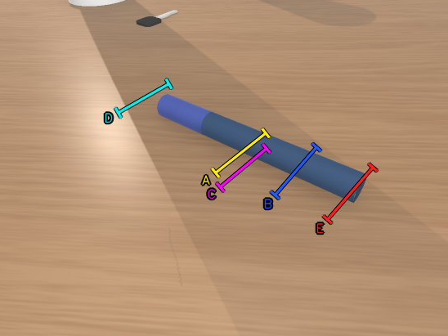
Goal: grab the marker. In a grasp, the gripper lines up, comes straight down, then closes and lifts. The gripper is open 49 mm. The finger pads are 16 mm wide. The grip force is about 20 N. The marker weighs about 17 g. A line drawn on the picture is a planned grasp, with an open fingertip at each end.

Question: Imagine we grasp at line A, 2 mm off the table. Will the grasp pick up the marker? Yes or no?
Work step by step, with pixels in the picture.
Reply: Open fingertips: (215, 172) and (265, 133)
Way in: clear.
The fingers overlap it by 14 mm from their tips.
Width at the pads: 15 mm
Once gripped, the pads press on it head-on.
Weight: about 17 g
Center of mass: (246, 140), 1 mm horizontally from the middle of where it's gripped
The pads can hold that.
Answer: Yes
